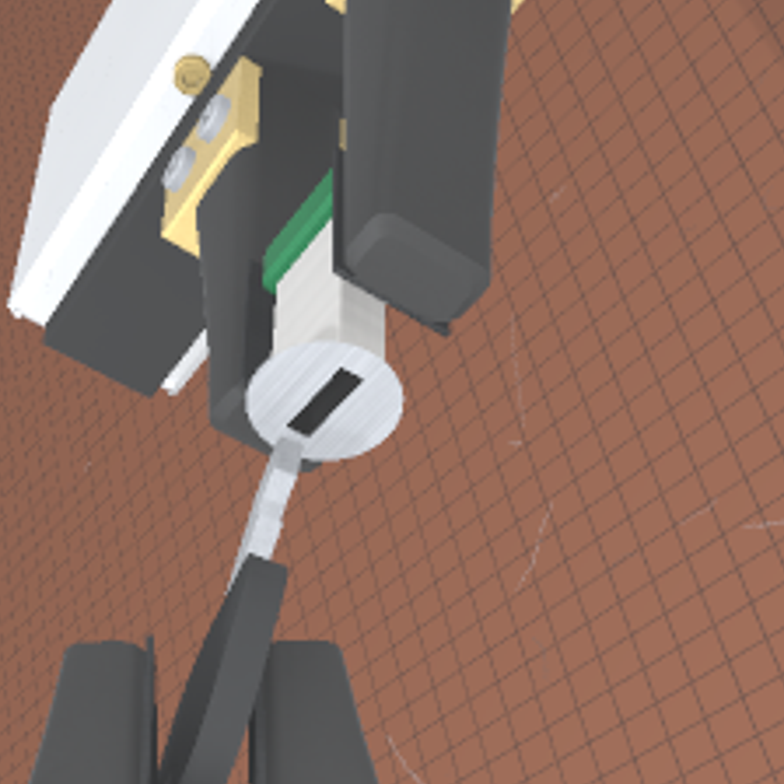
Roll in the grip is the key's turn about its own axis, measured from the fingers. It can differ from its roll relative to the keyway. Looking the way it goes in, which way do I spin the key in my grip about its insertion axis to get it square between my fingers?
Counterclockwise
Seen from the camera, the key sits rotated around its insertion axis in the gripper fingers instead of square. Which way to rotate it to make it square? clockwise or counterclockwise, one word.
counterclockwise
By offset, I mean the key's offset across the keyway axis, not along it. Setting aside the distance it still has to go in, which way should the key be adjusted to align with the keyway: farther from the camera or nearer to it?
Nearer
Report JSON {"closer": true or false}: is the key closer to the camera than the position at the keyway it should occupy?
{"closer": false}
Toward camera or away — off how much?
5.3 mm away from the camera.
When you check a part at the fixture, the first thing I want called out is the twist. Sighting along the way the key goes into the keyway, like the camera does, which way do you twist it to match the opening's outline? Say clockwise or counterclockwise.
clockwise
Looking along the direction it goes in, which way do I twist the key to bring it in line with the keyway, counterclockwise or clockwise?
Twist it 16° clockwise.
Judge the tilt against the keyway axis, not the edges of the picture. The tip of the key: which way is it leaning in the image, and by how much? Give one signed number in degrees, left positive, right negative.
-9°
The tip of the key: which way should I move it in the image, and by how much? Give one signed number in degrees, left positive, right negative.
9°
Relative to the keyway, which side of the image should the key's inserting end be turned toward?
Left
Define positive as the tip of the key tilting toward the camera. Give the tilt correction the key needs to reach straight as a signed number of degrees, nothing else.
-2
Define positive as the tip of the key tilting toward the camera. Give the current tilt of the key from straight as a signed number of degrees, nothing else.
2
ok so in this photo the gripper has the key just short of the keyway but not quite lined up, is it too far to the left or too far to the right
too far to the left
